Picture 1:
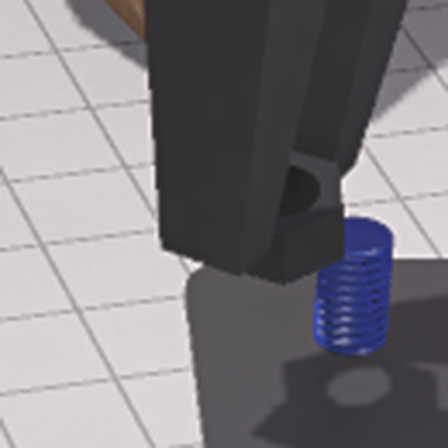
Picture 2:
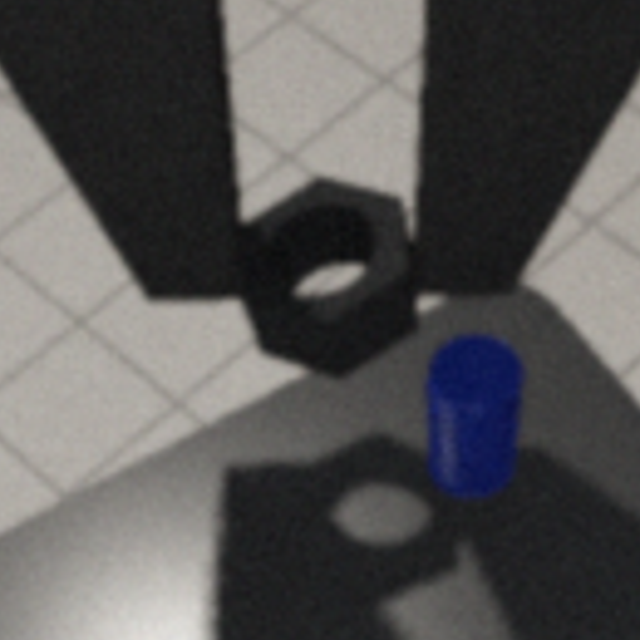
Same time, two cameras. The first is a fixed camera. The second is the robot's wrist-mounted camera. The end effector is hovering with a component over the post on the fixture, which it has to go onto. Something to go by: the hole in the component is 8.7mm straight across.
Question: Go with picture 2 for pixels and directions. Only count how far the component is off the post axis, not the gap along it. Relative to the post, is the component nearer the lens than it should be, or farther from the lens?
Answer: Farther

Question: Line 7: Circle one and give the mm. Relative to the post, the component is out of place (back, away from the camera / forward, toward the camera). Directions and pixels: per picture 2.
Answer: Back, away from the camera, 3.9 mm

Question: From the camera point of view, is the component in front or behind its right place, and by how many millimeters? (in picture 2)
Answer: Behind, 3.9 mm

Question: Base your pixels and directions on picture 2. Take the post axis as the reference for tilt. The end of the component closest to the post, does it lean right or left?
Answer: It leans right.

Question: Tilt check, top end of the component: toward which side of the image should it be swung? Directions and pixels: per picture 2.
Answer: Right

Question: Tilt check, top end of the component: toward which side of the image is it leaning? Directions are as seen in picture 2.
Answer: Left

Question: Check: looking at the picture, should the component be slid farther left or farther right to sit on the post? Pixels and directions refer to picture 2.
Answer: Farther right

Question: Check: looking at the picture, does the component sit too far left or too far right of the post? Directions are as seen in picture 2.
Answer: Too far left

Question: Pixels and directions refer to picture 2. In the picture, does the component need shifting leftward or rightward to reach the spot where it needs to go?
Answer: It needs shifting rightward.
